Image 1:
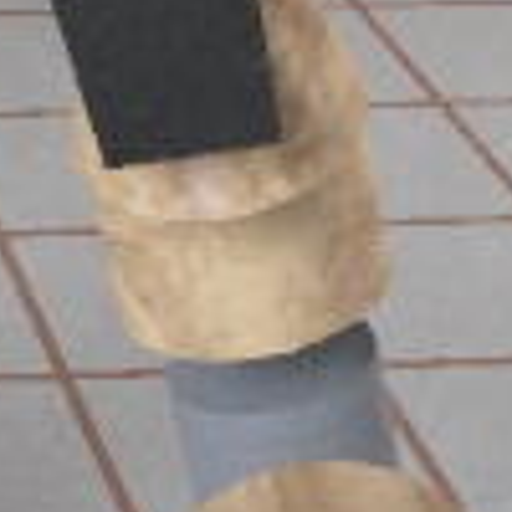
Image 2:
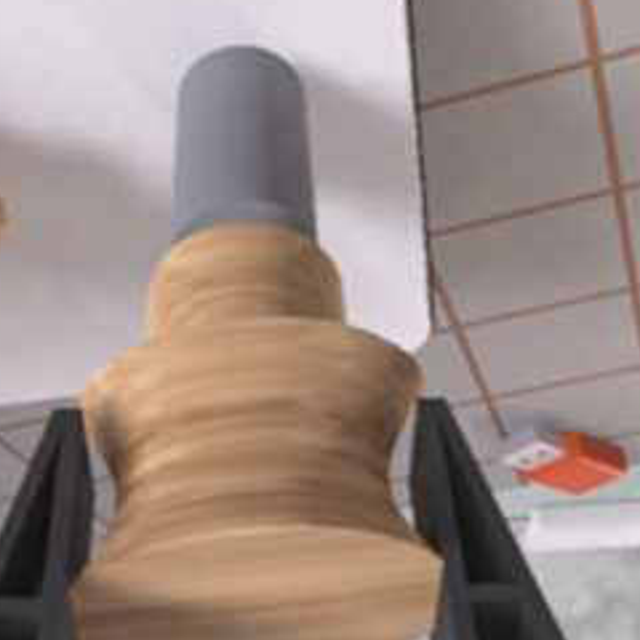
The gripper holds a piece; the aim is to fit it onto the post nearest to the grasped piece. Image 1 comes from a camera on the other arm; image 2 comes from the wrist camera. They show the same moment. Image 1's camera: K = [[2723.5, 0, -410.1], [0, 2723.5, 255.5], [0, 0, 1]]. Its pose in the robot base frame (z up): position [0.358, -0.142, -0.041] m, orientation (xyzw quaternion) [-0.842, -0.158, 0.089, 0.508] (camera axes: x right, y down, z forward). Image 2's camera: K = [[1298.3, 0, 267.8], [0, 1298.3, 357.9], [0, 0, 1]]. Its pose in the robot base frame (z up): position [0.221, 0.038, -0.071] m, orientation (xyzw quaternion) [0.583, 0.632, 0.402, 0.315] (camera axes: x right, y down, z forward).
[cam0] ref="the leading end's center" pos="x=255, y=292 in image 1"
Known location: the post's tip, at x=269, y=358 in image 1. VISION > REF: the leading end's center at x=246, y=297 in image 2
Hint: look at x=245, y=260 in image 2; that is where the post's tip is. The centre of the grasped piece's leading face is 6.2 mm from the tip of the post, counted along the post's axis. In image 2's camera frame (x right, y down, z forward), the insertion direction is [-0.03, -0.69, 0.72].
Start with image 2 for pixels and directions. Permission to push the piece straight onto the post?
Yes. It's lined up and straight, so slide it straight on.

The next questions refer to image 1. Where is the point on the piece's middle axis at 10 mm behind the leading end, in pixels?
x=231, y=183

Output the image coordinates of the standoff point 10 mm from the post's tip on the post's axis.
x=246, y=251

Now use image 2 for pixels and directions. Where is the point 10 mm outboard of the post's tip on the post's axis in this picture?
x=247, y=320

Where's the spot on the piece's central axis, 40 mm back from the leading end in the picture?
x=255, y=599

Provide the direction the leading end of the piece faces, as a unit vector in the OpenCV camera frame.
[-0.03, -0.69, 0.72]

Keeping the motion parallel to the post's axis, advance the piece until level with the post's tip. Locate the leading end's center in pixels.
x=245, y=260

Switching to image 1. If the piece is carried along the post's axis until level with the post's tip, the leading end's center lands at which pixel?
x=269, y=358
